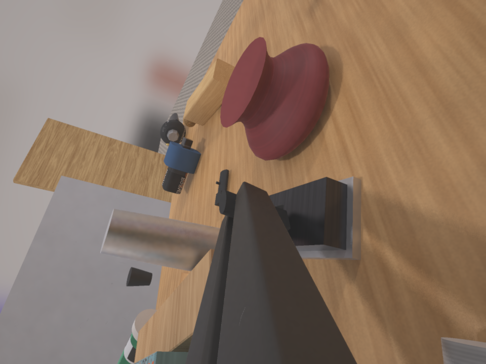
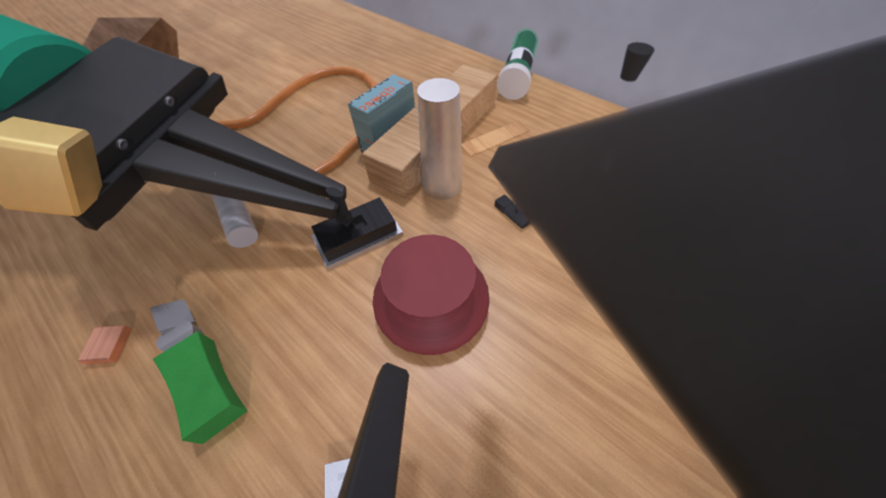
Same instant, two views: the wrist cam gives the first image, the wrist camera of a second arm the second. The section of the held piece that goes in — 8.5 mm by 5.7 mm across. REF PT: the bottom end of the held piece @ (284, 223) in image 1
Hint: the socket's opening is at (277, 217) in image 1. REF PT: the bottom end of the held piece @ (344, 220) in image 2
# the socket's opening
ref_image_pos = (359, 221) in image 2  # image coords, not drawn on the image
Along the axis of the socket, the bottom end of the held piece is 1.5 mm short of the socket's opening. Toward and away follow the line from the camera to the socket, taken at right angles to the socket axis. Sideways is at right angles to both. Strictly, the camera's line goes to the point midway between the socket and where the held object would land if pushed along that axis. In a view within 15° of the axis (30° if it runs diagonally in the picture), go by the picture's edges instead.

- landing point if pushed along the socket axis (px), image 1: (287, 224)
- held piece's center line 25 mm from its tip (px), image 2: (334, 192)
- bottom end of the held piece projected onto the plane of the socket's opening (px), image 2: (345, 222)
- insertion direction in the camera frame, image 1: [0.87, 0.27, 0.42]
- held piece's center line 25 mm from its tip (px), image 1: (224, 202)

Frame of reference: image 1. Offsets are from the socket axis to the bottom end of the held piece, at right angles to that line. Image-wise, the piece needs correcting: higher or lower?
Higher

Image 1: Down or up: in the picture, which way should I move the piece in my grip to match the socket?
up

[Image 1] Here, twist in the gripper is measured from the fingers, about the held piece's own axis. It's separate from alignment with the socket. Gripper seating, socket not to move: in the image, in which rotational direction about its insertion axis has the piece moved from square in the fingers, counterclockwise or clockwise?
Clockwise

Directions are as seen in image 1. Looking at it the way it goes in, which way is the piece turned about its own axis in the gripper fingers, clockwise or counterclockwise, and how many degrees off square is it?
15.9° clockwise

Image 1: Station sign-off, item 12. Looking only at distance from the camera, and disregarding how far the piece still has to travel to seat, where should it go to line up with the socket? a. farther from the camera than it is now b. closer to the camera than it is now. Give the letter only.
a

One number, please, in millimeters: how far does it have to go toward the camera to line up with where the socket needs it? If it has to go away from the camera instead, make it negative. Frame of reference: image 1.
-7.9 mm
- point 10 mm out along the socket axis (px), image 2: (355, 210)

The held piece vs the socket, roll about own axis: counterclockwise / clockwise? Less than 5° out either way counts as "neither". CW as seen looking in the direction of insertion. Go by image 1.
counterclockwise
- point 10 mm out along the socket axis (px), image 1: (256, 211)

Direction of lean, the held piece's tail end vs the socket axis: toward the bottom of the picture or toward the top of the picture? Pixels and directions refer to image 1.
up

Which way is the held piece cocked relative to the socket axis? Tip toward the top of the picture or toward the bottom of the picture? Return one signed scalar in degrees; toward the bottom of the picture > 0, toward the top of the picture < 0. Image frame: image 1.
4.4
